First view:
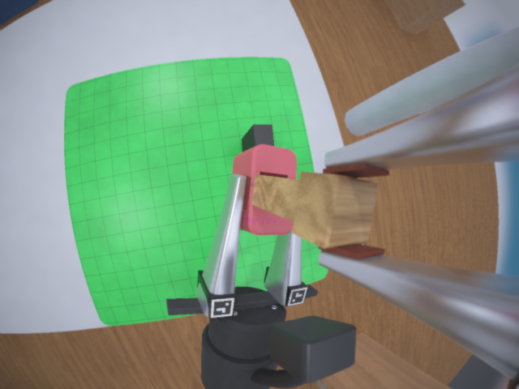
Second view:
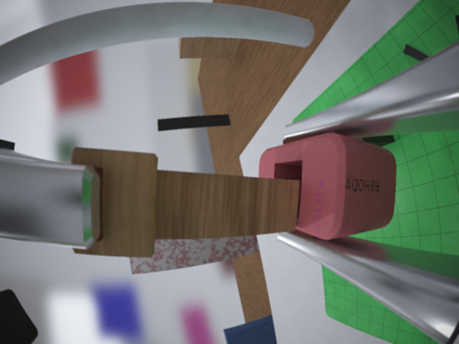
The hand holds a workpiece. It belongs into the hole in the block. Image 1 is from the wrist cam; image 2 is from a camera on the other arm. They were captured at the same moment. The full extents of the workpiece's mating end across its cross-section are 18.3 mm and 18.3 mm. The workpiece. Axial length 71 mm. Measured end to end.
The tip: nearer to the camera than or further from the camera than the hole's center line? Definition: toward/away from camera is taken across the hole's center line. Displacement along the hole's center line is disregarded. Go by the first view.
Nearer
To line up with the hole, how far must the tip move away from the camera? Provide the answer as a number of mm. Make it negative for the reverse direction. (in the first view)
6.2
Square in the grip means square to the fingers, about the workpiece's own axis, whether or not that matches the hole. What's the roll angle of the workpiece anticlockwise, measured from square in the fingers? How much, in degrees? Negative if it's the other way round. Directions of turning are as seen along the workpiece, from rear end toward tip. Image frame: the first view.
0
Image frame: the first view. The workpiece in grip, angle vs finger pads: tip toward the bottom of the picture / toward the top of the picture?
Up
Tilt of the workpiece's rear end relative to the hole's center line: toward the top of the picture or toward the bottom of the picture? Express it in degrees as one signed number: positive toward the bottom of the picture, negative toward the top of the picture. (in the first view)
8
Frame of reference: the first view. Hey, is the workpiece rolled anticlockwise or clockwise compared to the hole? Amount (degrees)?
0°
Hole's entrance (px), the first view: [273, 189]
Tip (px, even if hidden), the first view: [266, 190]
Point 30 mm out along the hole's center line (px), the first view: [302, 187]
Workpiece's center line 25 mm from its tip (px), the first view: [288, 196]
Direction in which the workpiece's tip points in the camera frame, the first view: [-0.42, -0.15, 0.89]
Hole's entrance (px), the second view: [285, 187]
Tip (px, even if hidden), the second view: [283, 202]
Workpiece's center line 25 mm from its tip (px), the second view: [225, 202]
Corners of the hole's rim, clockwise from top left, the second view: [274, 163], [302, 159], [298, 217], [271, 209]
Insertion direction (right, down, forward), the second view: [0.96, 0.06, 0.27]
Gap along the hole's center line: 1.4 mm
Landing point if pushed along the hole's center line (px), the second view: [286, 202]
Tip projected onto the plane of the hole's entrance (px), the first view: [265, 190]
